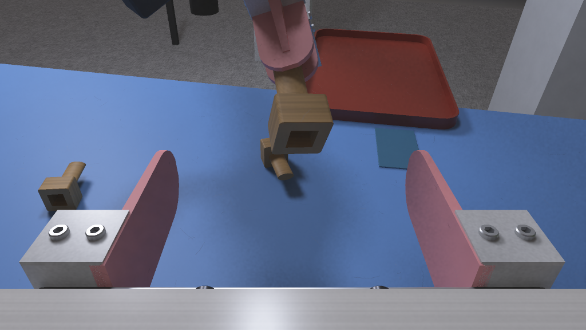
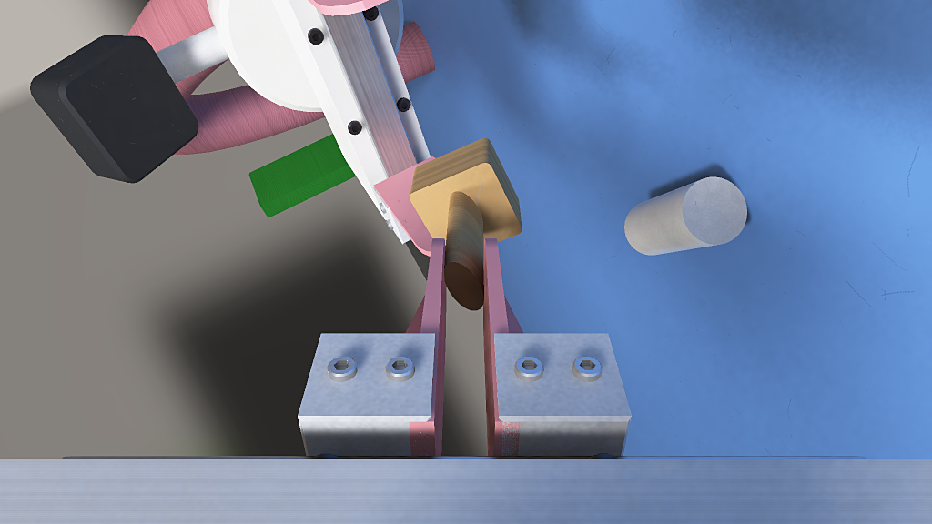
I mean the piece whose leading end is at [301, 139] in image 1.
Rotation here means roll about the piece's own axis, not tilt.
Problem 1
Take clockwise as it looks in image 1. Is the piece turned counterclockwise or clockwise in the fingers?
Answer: Clockwise

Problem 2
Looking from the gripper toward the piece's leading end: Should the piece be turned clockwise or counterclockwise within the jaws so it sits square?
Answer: Clockwise
